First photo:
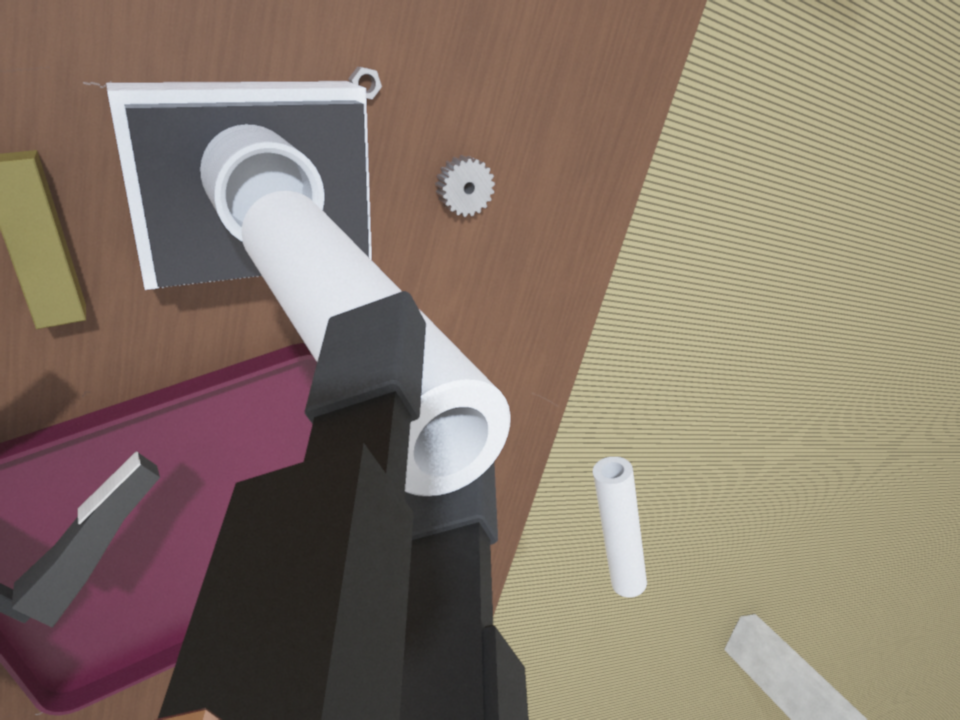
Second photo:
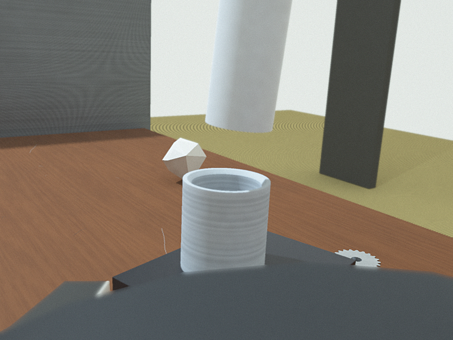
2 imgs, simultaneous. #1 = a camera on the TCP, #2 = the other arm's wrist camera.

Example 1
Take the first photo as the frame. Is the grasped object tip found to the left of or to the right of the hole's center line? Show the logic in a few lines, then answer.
Tip at (284, 231), hole at (271, 197)
Gap along the axis ≈ 25.6 mm
Pushed straight in, it lands at (269, 213)
Its miss has a component of 3.6 px to the left
Scale that way ≈ 2.72 px/mm
Offset = 3.6 / 2.72 = 1.3 mm
Answer: left
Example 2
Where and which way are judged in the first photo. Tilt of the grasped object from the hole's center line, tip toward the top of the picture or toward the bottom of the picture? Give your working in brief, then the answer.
Tip at (284, 231)
50 mm back along its center line: (329, 288)
If it were straight, that would be at (321, 278)
The difference has a component of 10.9 px toward the bottom of the picture
At about 3.21 px/mm, that's 10.9 / 3.21 = 3.4 mm
Its tail end leans asin(3.4 / 50) = 4° that way, so its tip points toward the top of the picture
Answer: up
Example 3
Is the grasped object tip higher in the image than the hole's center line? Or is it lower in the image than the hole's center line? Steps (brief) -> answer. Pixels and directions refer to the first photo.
Tip at (284, 231), hole at (271, 197)
Gap along the axis ≈ 25.6 mm
Pushed straight in, it lands at (269, 213)
Its miss has a component of 15.5 px toward the bottom of the picture
Scale that way ≈ 2.65 px/mm
Offset = 15.5 / 2.65 = 5.8 mm
Answer: lower
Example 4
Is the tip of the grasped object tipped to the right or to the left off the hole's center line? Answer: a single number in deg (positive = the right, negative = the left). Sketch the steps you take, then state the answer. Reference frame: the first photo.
Tip at (284, 231)
50 mm back along its center line: (329, 288)
If it were straight, that would be at (321, 278)
The difference has a component of 6.8 px to the right
At about 3.4 px/mm, that's 6.8 / 3.4 = 2.0 mm
Its tail end leans asin(2.0 / 50) = 2° that way, so its tip points to the left
Answer: -2
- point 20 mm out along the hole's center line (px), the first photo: (282, 210)
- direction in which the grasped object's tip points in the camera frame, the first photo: [-0.47, -0.47, 0.75]
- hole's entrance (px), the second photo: (226, 179)
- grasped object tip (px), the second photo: (238, 125)
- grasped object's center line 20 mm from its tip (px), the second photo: (245, 78)
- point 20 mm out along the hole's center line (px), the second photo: (228, 135)
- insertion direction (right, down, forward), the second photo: [-0.05, 0.97, 0.25]
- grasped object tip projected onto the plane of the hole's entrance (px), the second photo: (235, 182)
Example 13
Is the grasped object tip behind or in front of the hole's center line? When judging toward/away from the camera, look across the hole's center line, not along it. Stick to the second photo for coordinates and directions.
in front
